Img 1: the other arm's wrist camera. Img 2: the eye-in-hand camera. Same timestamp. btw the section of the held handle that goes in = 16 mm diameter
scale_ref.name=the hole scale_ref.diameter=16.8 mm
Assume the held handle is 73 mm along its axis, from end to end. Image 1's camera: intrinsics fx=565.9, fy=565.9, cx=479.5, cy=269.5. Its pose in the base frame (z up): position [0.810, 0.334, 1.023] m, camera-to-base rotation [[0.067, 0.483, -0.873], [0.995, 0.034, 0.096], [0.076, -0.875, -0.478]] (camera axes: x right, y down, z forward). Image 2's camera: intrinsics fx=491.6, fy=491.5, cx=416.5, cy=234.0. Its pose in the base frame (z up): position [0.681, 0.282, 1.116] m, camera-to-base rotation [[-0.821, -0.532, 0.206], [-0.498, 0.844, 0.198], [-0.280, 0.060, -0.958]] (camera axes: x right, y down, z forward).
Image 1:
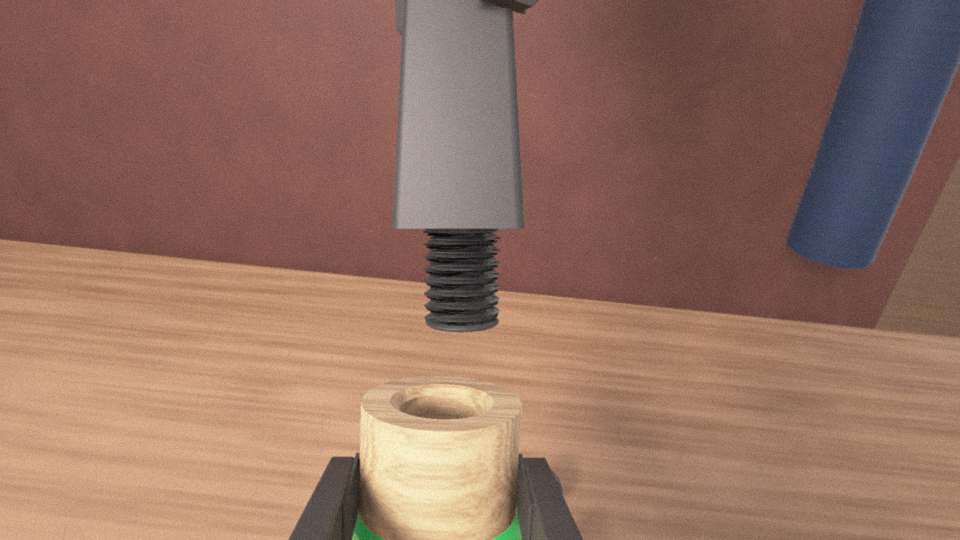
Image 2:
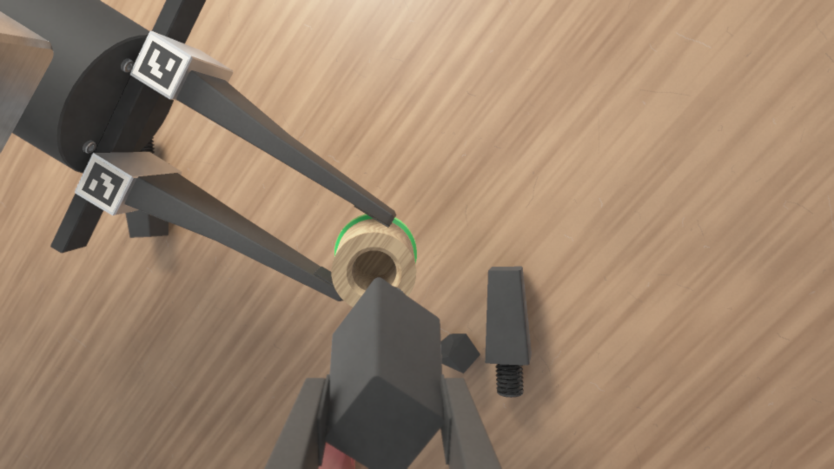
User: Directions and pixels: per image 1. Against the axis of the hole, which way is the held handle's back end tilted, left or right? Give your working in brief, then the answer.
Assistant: Tip at (462, 323)
50 mm back along its center line: (461, 75)
If it were straight, that would be at (472, 77)
The difference has a component of 11.3 px left
At about 5.05 px/mm, that's 11.3 / 5.05 = 2.2 mm
Its back end leans asin(2.2 / 50) = 3° that way, so its tip points right
Answer: Left

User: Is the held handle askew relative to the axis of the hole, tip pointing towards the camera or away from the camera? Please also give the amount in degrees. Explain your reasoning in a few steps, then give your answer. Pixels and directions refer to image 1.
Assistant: Tip at (462, 323)
50 mm back along its center line: (461, 75)
If it were straight, that would be at (472, 77)
The difference has a component of 1.5 px towards the camera
At about 1.15 px/mm, that's 1.5 / 1.15 = 1.3 mm
Its back end leans asin(1.3 / 50) = 1° that way, so its tip points away from the camera
Answer: 1 degree away

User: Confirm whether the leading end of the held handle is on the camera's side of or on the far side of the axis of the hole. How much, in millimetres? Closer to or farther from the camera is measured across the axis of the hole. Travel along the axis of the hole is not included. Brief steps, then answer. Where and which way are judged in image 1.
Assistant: Image 1: tip at (462, 323), hole at (442, 400)
Image 2: tip at (386, 305), hole at (374, 273)
Let g be the gap along the axis, d the offset away from image 1's camera, and s the offset to the right in image 1
s ≈ 3.4 mm
In image 1 it looks 15.7 mm out along the axis: 0.94 g + 0.33 d - 0.01 s = 15.7
In image 2 it looks 5.4 mm across the axis (right is positive): 0.89 d - 0.45 s = 5.4
Solving: g = 14.0 mm, d = 7.8 mm
Answer: 7.8 mm to the far side
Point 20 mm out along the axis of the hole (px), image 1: (446, 300)
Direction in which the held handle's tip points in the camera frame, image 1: [0.00, 0.99, 0.14]
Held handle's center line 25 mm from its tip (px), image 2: (386, 334)
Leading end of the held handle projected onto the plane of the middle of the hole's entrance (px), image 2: (386, 290)
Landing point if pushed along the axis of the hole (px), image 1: (459, 388)

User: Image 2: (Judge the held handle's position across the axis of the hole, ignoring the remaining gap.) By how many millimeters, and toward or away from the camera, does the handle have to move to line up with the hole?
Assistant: 6.8 mm toward the camera.

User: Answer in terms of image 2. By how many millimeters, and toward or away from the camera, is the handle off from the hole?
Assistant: 6.8 mm away from the camera.
